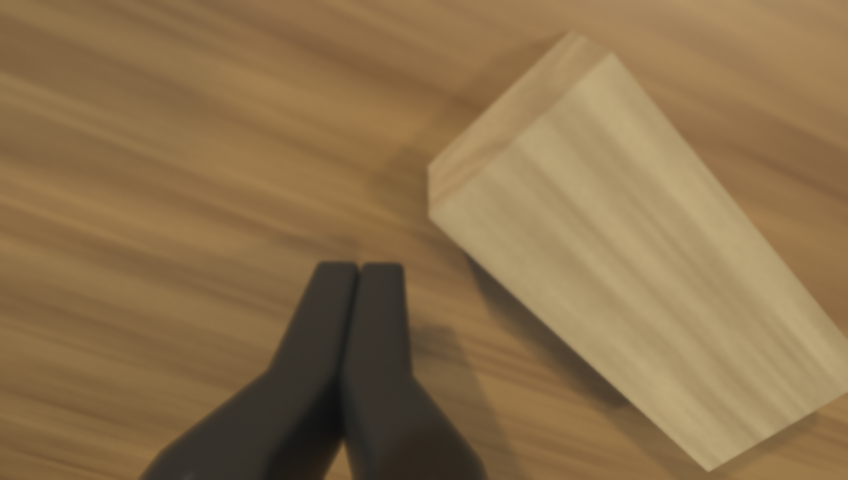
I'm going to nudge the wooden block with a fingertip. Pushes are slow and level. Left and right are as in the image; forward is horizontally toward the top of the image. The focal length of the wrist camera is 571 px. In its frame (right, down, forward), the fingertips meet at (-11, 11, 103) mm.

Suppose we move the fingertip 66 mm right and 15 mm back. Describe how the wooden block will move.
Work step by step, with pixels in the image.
The push goes from (361, 299) to (707, 366).
In the image, it goes mostly right.
The center of mass is at (645, 267). Projected to the push's height, it's at (656, 283).
The push's line passes below the center of mass.
Pushing right, below the center of mass, turns it counterclockwise.
Answer: It slides, and turns counterclockwise by about 15° (seen from above).

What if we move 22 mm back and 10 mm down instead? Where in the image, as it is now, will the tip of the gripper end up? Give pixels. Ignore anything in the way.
(370, 357)

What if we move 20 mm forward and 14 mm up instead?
(344, 236)

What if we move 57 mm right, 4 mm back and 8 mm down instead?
(656, 296)
